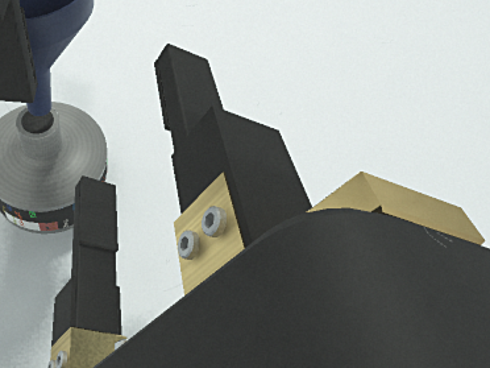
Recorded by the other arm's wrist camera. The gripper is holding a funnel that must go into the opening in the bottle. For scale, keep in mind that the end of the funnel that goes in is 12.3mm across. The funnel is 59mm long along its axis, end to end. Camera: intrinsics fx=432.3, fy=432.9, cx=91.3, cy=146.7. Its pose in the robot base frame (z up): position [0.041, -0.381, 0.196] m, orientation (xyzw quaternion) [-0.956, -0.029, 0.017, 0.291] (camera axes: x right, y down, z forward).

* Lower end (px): (39, 106)
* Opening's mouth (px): (37, 120)
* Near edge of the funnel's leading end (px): (41, 115)
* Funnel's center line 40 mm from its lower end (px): (26, 26)
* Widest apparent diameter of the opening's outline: 33 px
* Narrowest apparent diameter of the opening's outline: 26 px
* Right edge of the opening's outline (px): (53, 117)
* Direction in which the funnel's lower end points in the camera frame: [0.01, 0.59, 0.81]
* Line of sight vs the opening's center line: 38°
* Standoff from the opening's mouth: 8.4 mm
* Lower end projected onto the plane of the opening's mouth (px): (42, 119)
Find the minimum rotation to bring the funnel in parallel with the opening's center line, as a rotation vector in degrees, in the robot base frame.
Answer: [2, 0, 0]
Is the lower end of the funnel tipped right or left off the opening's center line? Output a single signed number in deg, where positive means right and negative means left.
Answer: -1
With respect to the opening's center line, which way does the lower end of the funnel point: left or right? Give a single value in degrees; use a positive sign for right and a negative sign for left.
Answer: -1
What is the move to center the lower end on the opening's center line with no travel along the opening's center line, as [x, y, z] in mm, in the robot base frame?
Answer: [-1.8, -0.6, 0.0]
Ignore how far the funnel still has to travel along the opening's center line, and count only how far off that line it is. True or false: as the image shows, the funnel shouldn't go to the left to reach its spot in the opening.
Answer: False
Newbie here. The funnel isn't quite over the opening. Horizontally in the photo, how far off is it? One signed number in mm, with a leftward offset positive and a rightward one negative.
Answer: -1.9 mm
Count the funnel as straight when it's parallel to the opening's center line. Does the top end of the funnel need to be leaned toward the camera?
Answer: Yes
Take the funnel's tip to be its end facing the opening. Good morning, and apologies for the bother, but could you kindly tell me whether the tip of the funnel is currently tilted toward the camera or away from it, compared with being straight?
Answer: Toward
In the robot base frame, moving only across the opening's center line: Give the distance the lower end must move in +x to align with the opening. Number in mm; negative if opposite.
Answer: -1.8
